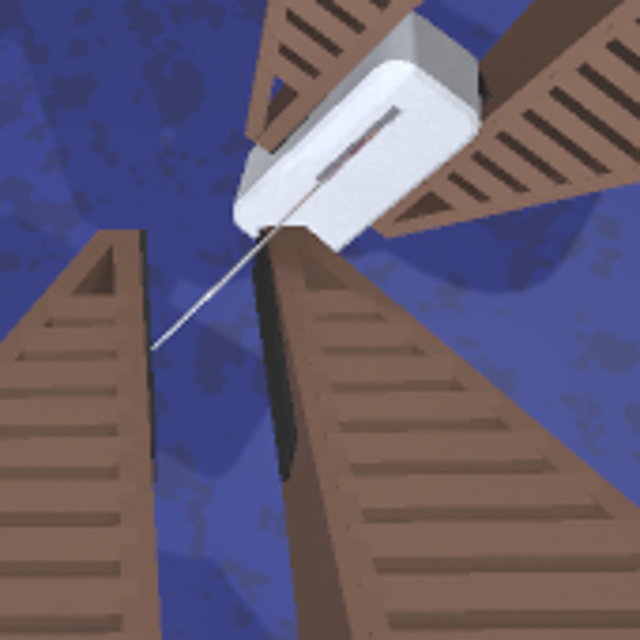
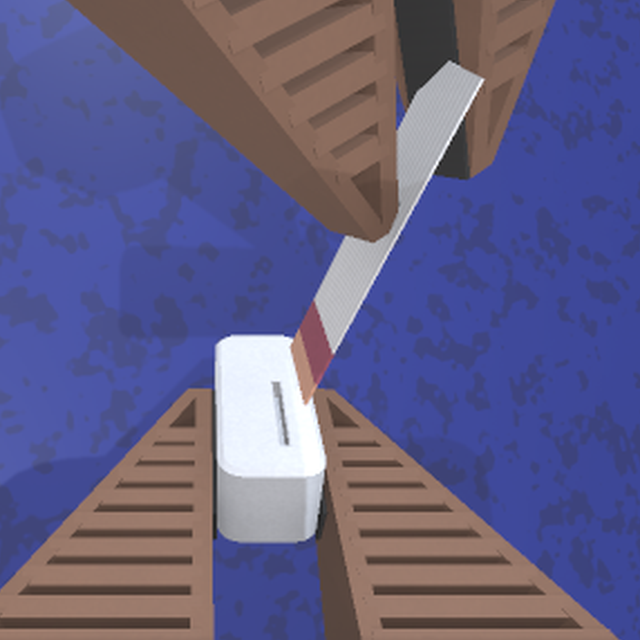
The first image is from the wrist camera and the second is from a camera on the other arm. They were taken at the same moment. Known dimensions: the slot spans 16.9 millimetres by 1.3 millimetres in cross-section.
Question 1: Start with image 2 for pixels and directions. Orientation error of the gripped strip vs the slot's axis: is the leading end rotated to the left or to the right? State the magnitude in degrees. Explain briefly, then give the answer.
Leading end at (297,374)
30 mm back along its center line: (384,207)
If it were straight, that would be at (316,196)
The difference has a component of 70.4 px to the right
At about 7.38 px/mm, that's 70.4 / 7.38 = 9.5 mm
Its rear end leans asin(9.5 / 30) = 18° that way, so its leading end points to the left
Answer: Left, 18°
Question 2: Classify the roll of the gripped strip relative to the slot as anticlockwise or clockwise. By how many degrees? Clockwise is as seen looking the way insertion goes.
Anticlockwise, 2°
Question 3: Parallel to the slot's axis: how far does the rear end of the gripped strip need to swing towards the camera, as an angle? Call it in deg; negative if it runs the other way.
4
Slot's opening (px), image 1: (356,147)
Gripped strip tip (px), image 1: (338,167)
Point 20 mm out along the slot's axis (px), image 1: (343,232)
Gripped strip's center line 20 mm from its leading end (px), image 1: (279,224)
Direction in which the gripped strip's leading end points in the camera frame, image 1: [0.54, -0.36, 0.76]
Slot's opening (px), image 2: (280,410)
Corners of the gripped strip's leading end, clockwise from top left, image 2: (290,347), (292,348), (306,404), (303,403)
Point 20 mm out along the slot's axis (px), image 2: (289,308)
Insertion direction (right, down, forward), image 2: [0.00, 0.82, 0.57]
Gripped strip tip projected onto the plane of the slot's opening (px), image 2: (294,410)
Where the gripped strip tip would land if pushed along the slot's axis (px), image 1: (343,137)
